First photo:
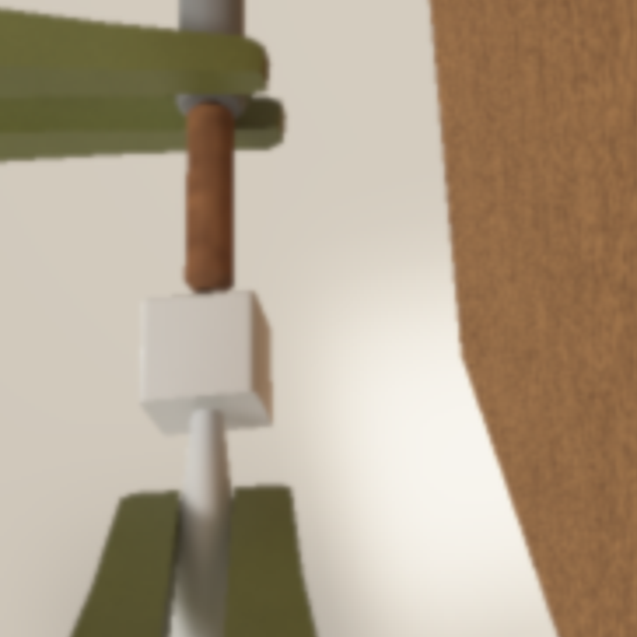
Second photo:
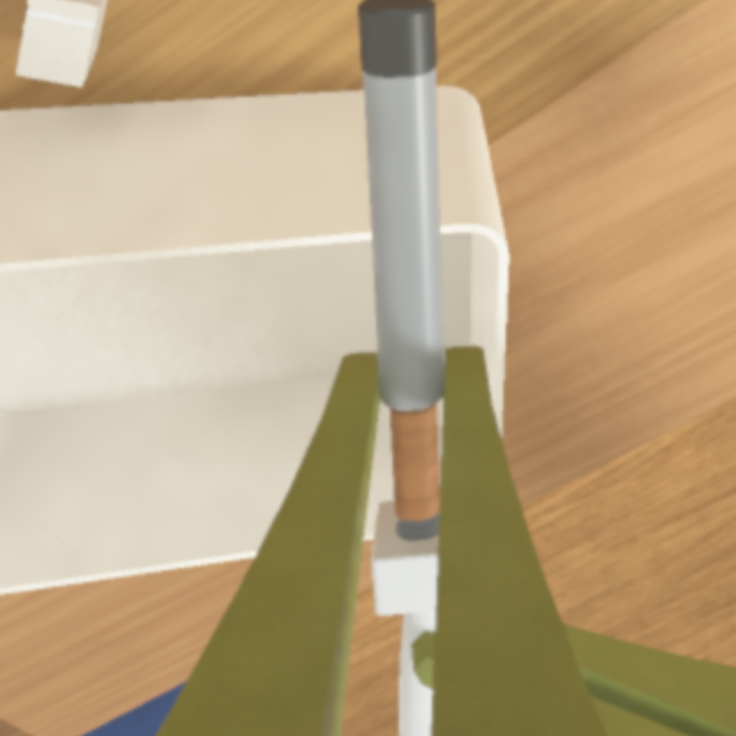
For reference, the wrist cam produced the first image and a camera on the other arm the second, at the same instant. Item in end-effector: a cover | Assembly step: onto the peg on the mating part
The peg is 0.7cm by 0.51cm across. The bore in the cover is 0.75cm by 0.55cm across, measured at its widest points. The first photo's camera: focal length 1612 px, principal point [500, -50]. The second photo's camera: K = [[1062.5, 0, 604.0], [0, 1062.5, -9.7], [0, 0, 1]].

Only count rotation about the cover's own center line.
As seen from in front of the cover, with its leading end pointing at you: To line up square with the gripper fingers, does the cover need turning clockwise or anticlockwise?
anticlockwise
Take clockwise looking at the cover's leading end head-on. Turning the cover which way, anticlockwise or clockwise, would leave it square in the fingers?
anticlockwise
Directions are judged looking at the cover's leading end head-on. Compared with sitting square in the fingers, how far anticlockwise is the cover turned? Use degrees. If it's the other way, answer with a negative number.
-7
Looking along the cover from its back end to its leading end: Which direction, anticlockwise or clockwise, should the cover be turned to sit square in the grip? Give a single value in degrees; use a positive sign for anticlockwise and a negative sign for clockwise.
-7
